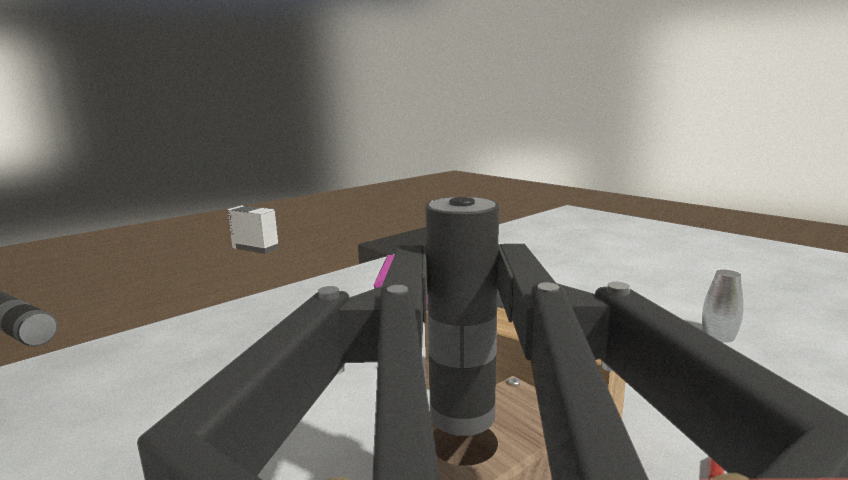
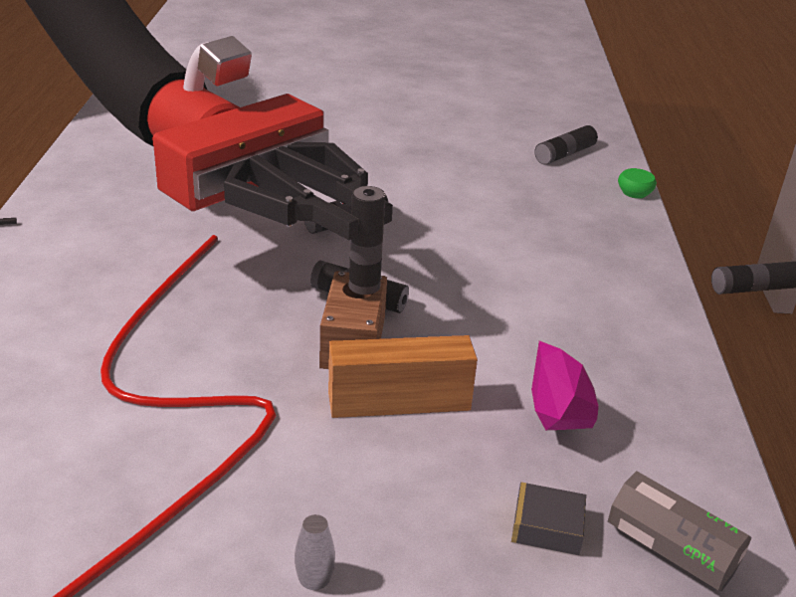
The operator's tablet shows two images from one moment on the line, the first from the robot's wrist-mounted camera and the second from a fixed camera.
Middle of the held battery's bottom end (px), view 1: [462, 415]
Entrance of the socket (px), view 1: [463, 441]
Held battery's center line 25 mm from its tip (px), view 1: [462, 346]
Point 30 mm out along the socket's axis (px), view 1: [463, 356]
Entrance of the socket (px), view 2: [358, 289]
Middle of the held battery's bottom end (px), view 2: [364, 286]
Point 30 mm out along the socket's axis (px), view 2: [360, 251]
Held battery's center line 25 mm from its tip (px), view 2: [366, 254]
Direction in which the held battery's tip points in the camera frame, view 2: [-0.06, 0.82, 0.56]
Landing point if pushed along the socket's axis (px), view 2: [364, 293]
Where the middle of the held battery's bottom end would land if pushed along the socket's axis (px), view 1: [462, 430]

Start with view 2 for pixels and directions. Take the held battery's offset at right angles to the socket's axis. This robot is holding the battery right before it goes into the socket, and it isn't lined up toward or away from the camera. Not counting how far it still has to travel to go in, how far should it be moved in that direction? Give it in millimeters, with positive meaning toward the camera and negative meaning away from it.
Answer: -4.0 mm

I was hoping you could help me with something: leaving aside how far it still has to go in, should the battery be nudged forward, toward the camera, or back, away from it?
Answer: back
